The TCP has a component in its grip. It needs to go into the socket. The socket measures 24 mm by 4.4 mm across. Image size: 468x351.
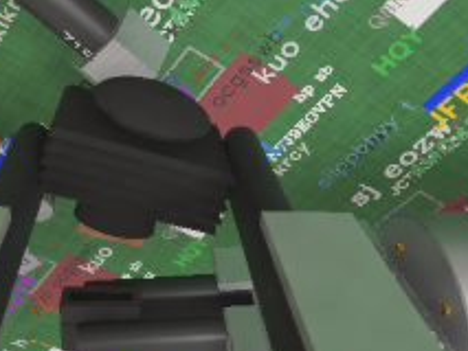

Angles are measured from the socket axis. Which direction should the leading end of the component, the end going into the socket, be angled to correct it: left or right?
right
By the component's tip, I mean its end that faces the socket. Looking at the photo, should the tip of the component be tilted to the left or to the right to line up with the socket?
To the right.
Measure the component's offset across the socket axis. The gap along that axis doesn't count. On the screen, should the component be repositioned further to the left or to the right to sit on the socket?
It should be repositioned further to the left.
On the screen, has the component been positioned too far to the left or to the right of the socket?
It has been positioned too far to the right.
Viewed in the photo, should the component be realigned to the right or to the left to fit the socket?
Left
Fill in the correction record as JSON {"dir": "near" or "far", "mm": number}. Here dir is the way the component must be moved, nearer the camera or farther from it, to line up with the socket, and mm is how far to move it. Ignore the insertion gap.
{"dir": "far", "mm": 1.8}
